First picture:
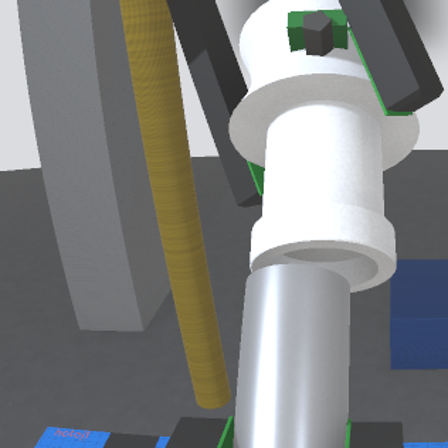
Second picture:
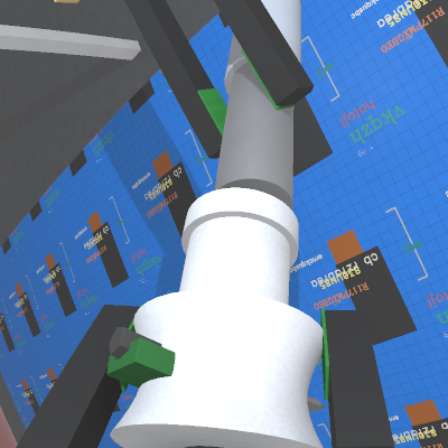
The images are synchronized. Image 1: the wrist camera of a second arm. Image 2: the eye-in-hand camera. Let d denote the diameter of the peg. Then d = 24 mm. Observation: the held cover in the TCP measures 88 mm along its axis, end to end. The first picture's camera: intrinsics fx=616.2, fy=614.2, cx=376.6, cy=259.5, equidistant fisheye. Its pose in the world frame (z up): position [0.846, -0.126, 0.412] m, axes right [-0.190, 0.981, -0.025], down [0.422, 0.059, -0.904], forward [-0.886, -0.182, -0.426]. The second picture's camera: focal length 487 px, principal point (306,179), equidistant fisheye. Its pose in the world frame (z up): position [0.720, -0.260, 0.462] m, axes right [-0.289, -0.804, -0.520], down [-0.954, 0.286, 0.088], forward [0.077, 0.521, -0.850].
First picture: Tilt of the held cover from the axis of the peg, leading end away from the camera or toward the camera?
Away
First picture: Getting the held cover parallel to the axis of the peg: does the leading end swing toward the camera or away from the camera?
Toward
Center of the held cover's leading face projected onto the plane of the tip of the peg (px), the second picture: (243,213)
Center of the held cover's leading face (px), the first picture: (323,270)
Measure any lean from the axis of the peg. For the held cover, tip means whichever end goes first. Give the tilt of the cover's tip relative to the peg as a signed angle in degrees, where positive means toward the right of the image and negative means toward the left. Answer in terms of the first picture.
+2°
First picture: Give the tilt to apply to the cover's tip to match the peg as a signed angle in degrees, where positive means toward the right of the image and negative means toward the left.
-2°
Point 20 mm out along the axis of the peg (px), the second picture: (249,262)
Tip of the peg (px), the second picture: (252,204)
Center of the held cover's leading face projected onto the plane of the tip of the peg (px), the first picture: (322,288)
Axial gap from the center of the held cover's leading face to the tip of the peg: 4.7 mm
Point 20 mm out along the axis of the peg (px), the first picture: (303,212)
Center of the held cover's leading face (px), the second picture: (242,226)
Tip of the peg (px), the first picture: (298,286)
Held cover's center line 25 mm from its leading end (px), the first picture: (323,177)
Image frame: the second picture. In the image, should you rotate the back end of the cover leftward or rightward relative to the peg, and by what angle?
Rightward, 2°
